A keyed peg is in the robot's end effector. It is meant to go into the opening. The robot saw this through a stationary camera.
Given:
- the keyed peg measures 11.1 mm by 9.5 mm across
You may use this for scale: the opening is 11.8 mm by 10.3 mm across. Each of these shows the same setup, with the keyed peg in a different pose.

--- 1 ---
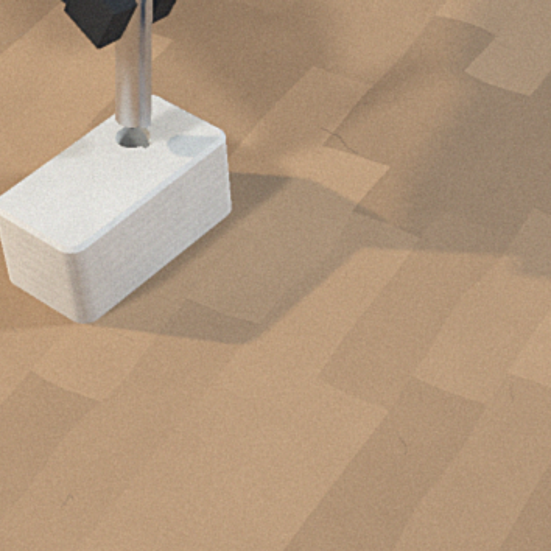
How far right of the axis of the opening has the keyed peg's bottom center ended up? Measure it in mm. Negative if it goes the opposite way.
0.5

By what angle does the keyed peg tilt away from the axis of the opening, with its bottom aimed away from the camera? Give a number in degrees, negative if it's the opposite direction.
-6
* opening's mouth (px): (132, 136)
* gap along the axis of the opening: 7.8 mm

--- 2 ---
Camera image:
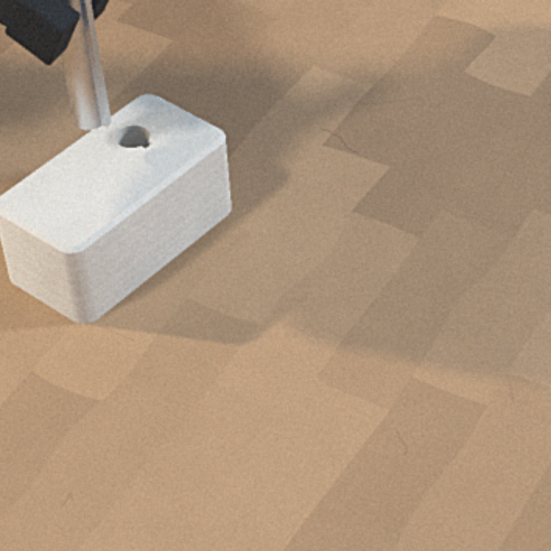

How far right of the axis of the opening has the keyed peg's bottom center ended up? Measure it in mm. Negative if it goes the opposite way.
-11.1

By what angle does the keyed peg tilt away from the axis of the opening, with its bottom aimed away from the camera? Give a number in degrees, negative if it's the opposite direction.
0
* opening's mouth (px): (132, 136)
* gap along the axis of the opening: 11.0 mm
